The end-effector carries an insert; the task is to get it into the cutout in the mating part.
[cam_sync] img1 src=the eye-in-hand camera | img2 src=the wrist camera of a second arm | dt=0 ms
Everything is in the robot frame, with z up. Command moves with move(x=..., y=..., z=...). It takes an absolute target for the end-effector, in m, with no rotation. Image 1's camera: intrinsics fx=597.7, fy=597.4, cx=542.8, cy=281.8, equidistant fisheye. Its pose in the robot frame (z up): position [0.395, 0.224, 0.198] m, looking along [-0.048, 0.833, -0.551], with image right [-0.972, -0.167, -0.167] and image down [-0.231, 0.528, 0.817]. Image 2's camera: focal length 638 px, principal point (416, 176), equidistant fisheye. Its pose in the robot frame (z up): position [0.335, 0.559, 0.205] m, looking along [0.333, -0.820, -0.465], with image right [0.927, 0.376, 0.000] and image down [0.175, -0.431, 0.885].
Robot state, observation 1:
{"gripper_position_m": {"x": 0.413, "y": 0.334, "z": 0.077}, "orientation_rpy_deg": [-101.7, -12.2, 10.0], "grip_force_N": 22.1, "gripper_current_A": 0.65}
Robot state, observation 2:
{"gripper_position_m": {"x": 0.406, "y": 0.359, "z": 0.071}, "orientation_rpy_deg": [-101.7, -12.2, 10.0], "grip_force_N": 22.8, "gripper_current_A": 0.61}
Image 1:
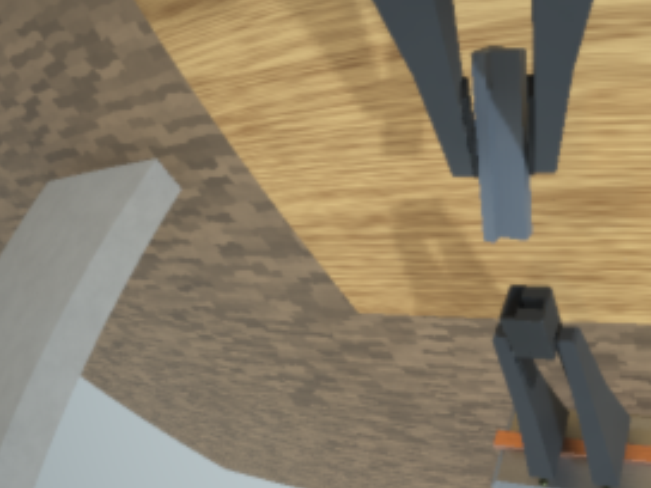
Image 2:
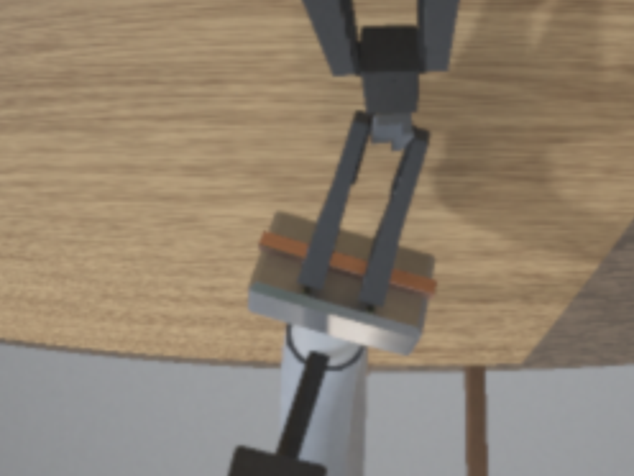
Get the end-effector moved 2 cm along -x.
move(x=0.386, y=0.359, z=0.071)
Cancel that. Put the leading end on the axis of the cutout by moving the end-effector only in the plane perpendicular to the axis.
move(x=0.406, y=0.359, z=0.076)
